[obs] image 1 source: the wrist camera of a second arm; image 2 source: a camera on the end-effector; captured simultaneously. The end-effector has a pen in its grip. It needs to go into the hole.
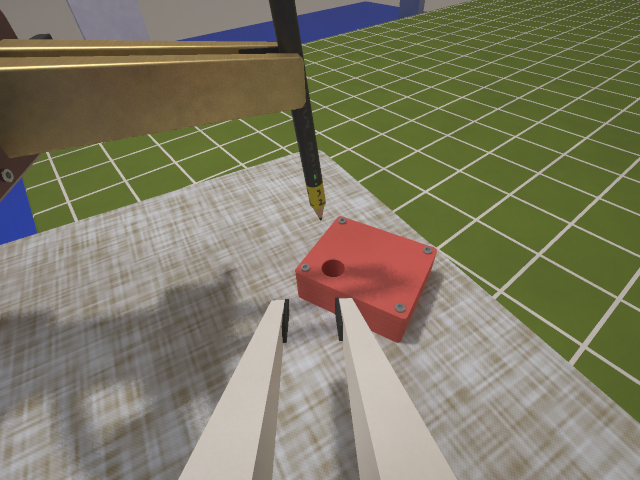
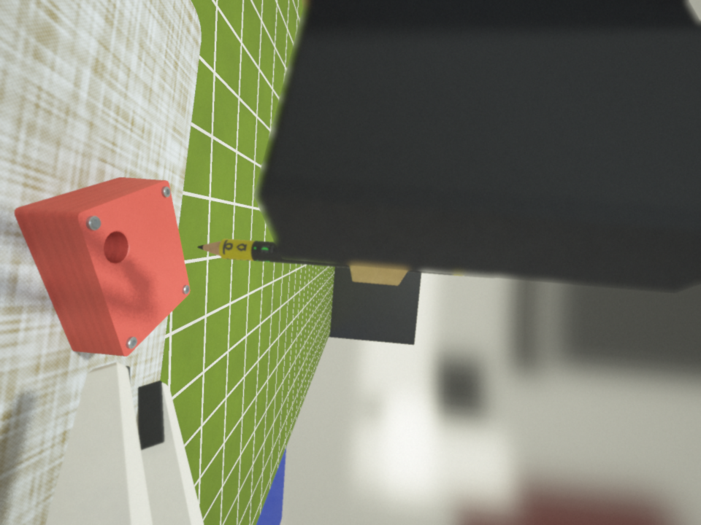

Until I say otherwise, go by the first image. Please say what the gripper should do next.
Swing the pen's rear end 6° to the right and 3° further from the camera, pivoting on its leading end. Shift the pen 6.5 mm to the right. Then guide it straight in.
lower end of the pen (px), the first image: (320, 220)
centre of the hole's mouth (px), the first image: (333, 267)
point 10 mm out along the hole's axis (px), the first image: (333, 256)
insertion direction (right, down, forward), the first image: [0.03, 0.72, 0.70]
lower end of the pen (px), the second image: (198, 247)
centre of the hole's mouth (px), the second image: (117, 247)
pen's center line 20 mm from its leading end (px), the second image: (242, 250)
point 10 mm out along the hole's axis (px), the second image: (138, 249)
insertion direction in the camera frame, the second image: [-1.00, -0.08, 0.05]
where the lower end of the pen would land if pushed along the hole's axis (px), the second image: (108, 239)
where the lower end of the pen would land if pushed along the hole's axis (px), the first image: (322, 268)

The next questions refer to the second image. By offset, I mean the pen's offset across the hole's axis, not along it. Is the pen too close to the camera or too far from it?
Too close
